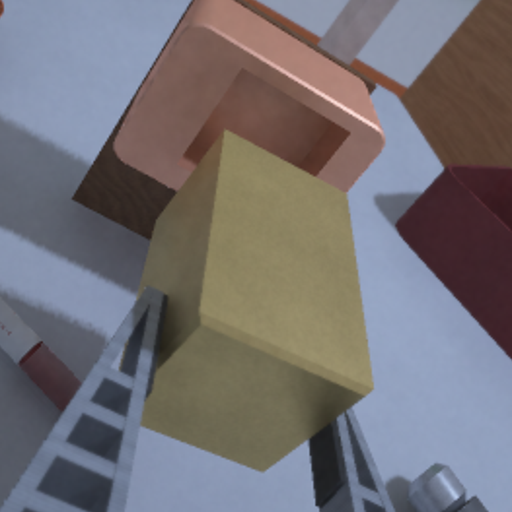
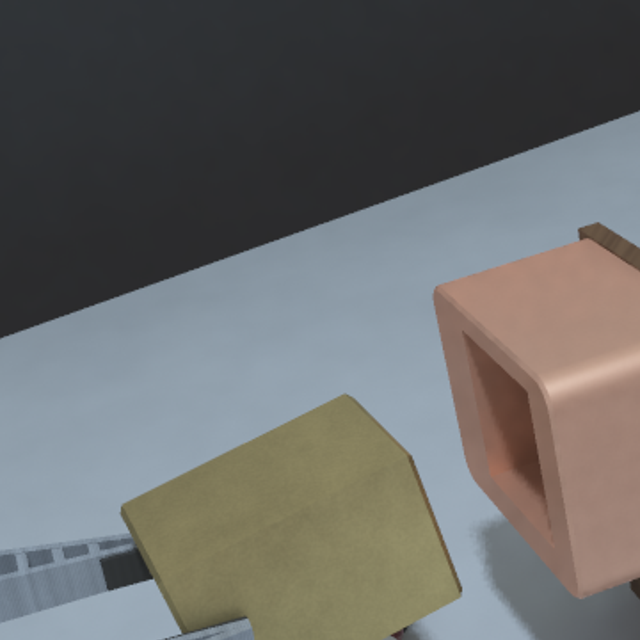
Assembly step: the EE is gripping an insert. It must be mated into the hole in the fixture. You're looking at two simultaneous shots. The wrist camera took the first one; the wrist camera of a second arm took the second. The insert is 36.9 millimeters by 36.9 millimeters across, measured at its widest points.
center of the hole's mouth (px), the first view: (262, 148)
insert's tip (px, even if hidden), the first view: (249, 204)
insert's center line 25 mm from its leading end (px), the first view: (244, 277)
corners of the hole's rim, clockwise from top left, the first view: (242, 67), (351, 132), (280, 221), (176, 164)
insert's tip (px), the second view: (406, 490)
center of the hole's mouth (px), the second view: (507, 437)
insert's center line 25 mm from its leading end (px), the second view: (304, 543)
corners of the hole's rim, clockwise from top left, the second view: (462, 329), (527, 391), (554, 549), (490, 476)
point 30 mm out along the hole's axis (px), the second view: (378, 481)
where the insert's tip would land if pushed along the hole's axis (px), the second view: (509, 455)
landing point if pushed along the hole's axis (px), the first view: (251, 159)
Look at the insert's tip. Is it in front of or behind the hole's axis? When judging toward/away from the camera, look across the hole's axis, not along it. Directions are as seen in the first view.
behind
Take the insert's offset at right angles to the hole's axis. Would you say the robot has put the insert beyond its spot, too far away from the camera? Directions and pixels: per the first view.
Yes
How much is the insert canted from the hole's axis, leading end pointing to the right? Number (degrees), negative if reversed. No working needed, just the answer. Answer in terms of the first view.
1
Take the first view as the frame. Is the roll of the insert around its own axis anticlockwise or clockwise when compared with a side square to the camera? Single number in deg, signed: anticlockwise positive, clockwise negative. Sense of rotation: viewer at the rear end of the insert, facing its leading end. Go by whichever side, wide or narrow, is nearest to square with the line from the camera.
-29
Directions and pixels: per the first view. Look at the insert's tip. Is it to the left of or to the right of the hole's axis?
left
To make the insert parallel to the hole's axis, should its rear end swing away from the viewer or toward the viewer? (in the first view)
toward
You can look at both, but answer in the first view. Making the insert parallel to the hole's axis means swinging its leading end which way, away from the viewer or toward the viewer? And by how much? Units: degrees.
8° away
